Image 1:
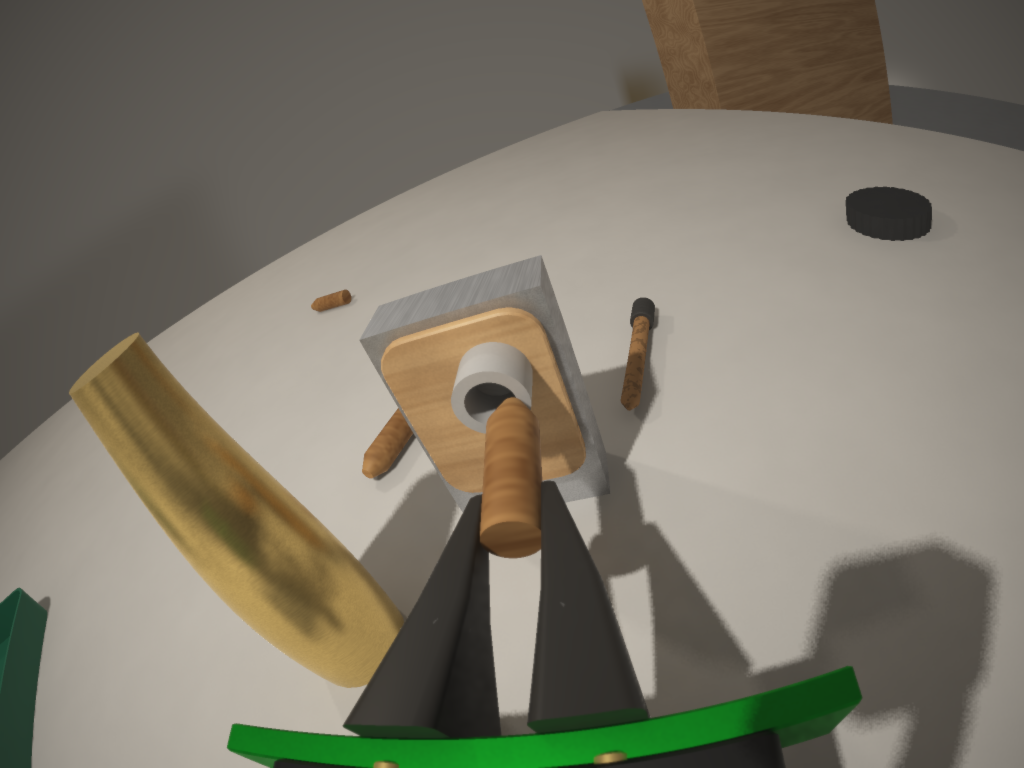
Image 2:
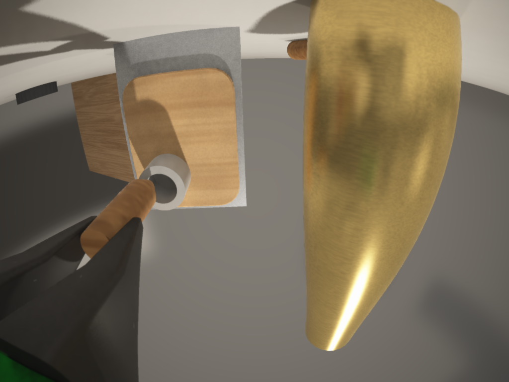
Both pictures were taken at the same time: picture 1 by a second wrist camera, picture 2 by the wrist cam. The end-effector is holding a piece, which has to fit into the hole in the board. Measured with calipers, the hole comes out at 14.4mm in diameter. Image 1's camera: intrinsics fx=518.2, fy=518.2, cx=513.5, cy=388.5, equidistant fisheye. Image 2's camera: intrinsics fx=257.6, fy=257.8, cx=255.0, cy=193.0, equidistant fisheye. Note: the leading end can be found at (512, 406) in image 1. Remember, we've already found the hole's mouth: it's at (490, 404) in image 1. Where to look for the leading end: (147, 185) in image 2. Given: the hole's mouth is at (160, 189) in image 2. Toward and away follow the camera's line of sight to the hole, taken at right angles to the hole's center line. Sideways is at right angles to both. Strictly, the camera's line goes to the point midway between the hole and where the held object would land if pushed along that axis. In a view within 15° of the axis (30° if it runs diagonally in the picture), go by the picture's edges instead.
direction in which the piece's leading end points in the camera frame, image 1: [0.00, -0.62, 0.78]
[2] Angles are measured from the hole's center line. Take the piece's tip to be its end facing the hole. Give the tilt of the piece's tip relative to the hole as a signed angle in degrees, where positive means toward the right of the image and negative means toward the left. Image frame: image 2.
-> +3.4°
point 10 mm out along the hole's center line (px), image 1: (487, 429)
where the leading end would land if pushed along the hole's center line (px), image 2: (148, 185)
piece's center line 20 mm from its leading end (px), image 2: (128, 209)
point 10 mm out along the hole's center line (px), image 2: (154, 201)
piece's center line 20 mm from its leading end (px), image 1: (512, 461)
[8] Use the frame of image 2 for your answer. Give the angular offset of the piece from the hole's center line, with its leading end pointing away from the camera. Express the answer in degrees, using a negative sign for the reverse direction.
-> +0.1
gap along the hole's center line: 0.3 mm
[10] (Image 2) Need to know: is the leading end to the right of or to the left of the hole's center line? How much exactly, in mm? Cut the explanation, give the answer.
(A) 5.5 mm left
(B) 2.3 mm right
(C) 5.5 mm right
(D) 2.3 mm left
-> A
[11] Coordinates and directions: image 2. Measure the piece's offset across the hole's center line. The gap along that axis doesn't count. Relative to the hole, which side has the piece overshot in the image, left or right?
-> Left
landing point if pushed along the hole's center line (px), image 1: (513, 405)
